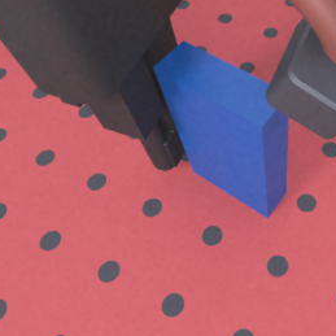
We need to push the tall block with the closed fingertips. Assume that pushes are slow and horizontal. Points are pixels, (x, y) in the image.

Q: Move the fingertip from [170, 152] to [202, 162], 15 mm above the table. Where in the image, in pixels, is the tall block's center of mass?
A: [231, 141]

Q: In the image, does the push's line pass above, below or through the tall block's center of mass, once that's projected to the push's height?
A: Through it

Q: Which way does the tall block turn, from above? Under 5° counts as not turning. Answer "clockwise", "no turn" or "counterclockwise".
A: no turn
